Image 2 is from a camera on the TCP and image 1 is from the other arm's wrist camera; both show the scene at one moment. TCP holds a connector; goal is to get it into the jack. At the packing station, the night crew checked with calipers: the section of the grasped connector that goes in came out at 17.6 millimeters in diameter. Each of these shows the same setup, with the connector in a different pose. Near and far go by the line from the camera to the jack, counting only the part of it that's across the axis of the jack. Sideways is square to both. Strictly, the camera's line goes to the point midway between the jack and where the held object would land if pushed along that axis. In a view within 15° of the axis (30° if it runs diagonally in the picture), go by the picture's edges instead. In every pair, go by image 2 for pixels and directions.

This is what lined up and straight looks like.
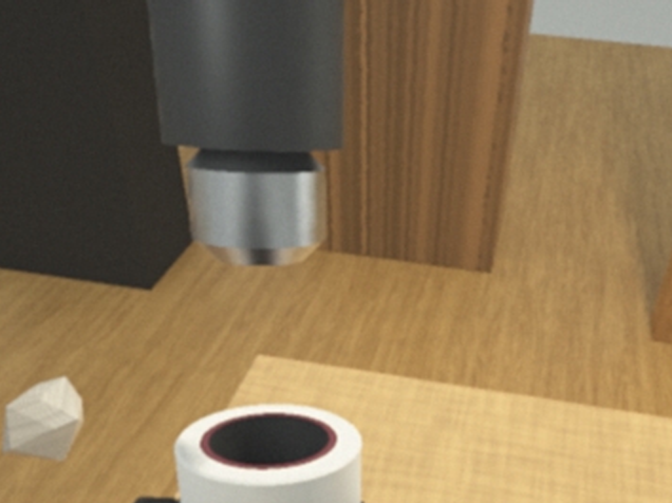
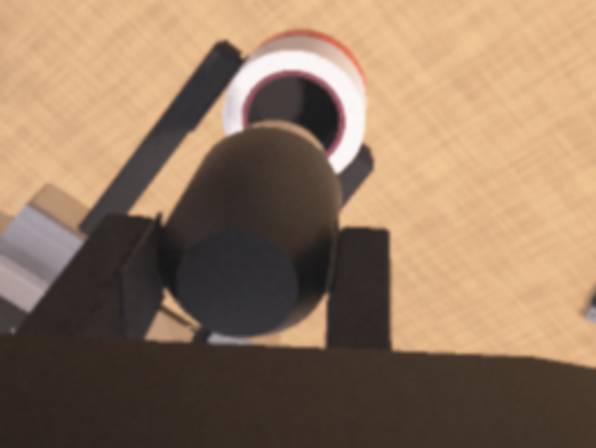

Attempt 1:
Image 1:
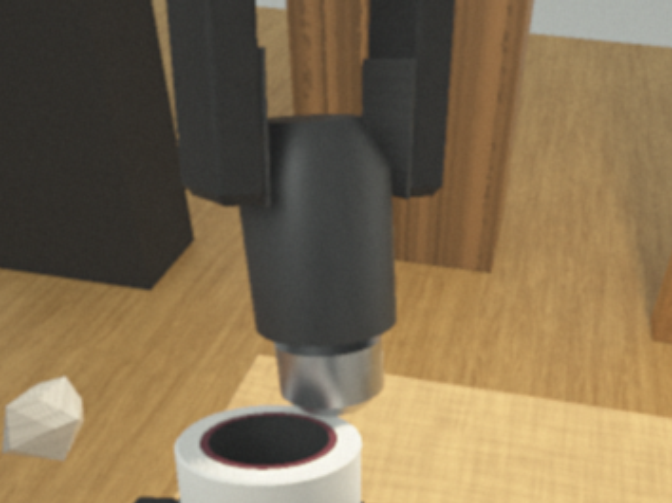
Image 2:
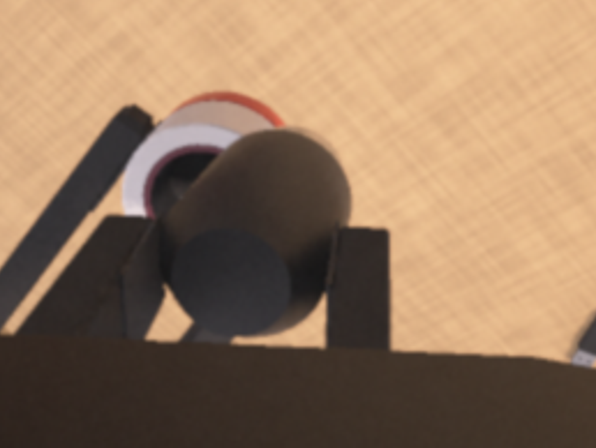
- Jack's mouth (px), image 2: (204, 201)
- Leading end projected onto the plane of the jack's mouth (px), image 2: (296, 170)
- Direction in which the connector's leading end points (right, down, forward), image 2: [0.05, -0.33, 0.94]

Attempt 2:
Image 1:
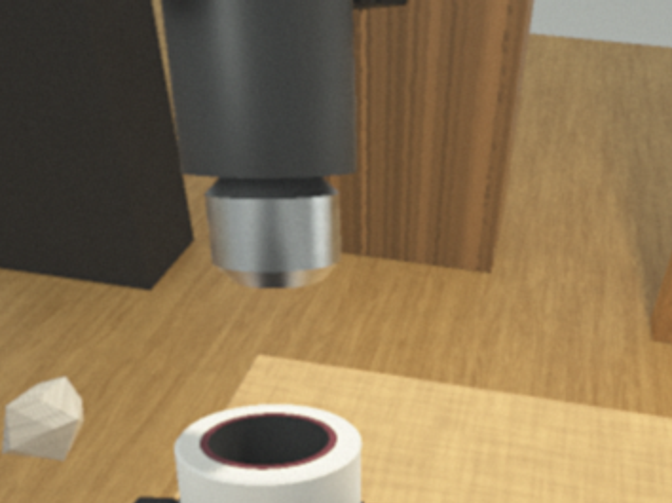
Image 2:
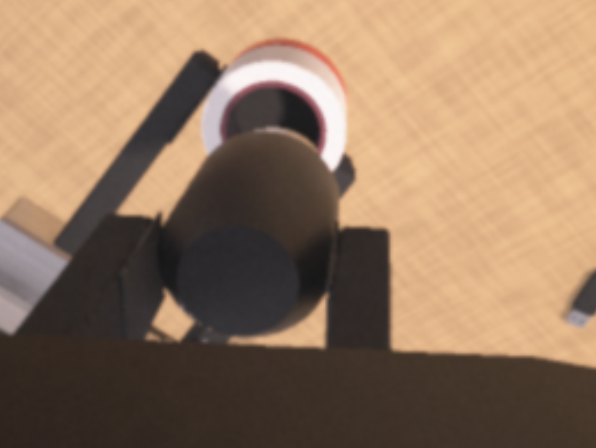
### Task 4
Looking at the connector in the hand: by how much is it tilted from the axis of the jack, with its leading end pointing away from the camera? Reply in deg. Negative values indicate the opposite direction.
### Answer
2
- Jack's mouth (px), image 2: (273, 132)
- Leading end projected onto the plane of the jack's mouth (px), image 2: (287, 132)
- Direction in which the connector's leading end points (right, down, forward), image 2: [-0.05, -0.32, 0.95]

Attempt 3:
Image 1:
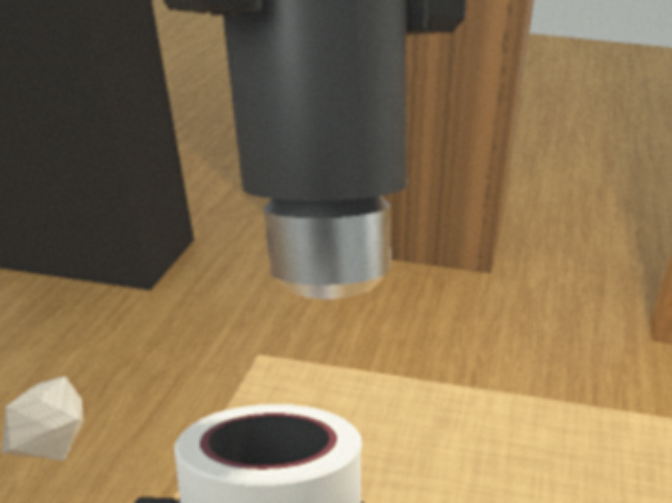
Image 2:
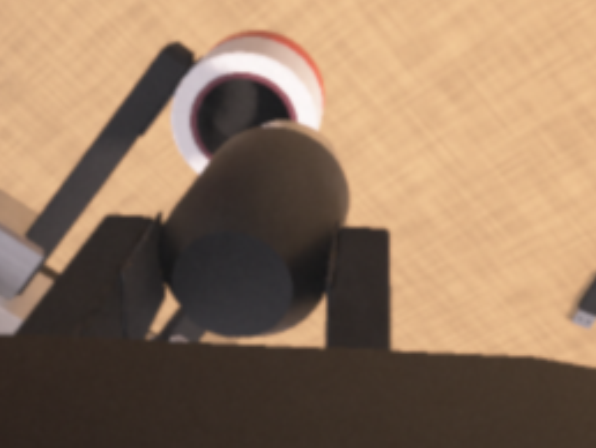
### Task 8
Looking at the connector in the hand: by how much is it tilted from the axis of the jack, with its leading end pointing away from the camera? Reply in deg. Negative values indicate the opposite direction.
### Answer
-2
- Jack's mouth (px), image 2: (244, 124)
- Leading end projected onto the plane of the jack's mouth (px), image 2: (303, 128)
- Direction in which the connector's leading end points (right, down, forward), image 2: [0.03, -0.36, 0.93]
